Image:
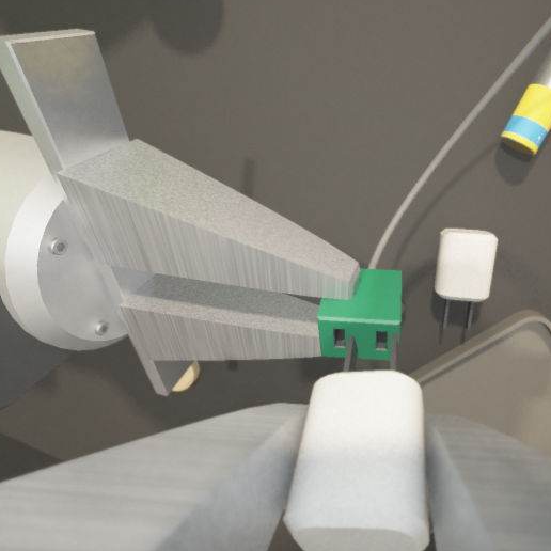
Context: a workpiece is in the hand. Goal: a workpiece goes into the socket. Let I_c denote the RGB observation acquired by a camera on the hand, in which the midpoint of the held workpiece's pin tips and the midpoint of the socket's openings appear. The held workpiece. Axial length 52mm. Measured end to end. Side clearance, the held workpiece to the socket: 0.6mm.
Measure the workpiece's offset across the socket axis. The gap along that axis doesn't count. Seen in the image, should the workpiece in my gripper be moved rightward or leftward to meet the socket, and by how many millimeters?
Leftward, 4.2 mm
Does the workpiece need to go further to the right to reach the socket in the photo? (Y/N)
N
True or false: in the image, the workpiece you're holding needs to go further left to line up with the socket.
True
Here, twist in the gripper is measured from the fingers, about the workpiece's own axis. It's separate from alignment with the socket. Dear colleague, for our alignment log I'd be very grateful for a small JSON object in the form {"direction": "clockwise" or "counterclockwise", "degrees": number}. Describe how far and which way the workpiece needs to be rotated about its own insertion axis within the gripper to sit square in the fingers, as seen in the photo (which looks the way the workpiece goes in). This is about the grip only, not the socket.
{"direction": "clockwise", "degrees": 10}
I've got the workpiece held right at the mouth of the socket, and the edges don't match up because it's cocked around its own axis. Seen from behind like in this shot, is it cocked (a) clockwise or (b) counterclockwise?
b
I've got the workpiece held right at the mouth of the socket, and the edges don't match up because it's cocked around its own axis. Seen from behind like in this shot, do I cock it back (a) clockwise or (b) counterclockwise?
a
